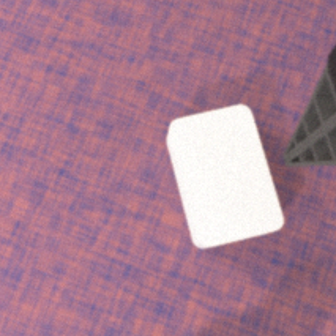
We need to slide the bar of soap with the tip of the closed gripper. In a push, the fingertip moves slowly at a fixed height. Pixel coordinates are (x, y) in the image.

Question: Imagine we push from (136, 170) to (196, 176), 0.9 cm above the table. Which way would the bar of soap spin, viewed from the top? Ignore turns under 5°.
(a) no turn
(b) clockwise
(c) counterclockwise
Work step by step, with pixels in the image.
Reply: In the image, it goes mostly right.
The center of mass is at (221, 177).
The push's line passes through the center of mass.
Pushing right, through the center of mass, slides it with almost no turn.
Answer: a
